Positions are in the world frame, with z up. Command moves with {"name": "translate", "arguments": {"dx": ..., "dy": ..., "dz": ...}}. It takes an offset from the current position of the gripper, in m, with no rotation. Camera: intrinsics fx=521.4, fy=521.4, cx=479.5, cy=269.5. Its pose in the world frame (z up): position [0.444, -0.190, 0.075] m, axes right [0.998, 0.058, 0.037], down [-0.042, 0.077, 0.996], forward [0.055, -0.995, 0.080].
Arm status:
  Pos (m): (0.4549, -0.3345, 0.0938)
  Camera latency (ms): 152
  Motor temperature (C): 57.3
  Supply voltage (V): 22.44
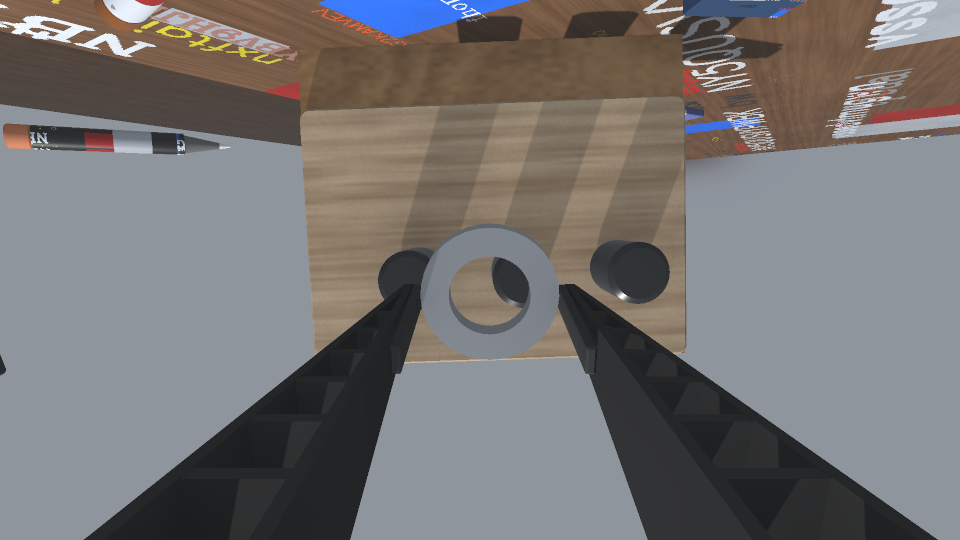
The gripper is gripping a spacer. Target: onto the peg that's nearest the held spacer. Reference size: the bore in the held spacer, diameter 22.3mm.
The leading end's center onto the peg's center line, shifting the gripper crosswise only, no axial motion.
{"name": "translate", "arguments": {"dx": 0.0122, "dy": 0.0008, "dz": 0.0004}}
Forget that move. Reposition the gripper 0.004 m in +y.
{"name": "translate", "arguments": {"dx": 0.0000, "dy": 0.0040, "dz": 0.0000}}
